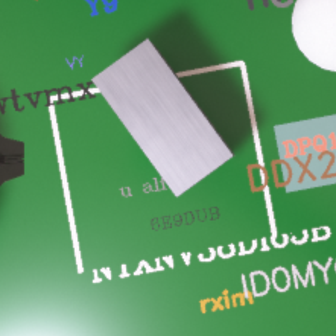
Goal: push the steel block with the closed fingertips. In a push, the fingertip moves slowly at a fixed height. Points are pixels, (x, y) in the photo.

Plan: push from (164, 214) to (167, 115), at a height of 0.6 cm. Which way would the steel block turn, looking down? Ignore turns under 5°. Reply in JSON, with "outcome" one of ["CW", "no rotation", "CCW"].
{"outcome": "CCW"}
